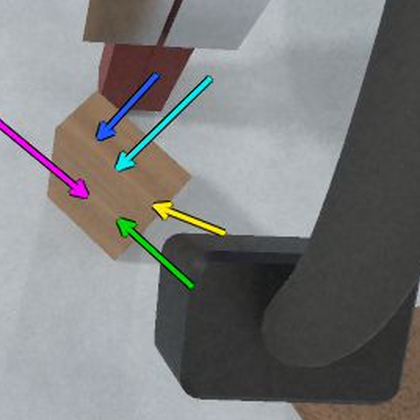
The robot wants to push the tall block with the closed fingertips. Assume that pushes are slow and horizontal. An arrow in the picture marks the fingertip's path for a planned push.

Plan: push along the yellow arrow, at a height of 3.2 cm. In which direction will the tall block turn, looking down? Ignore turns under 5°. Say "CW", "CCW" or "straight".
straight

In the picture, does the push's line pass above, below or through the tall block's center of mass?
Through it

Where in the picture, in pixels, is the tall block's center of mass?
[106, 188]

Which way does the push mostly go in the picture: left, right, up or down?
left

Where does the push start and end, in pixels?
From [223, 233] to [155, 206]
